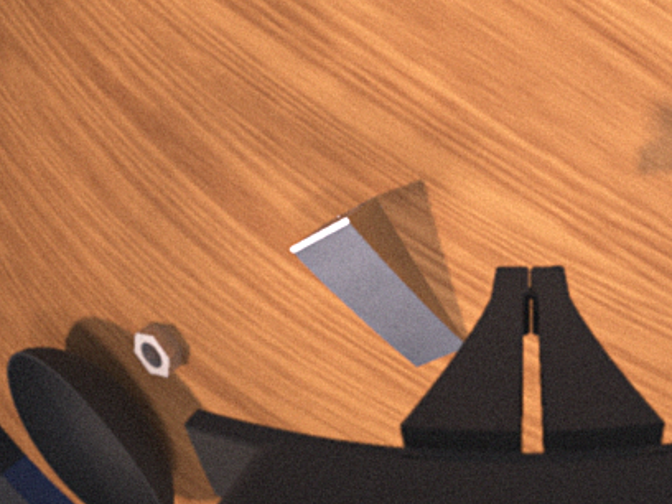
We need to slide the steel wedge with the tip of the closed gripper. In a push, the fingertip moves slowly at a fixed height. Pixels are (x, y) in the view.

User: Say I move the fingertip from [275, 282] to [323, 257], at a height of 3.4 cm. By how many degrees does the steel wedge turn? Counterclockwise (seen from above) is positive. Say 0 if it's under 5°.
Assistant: -19
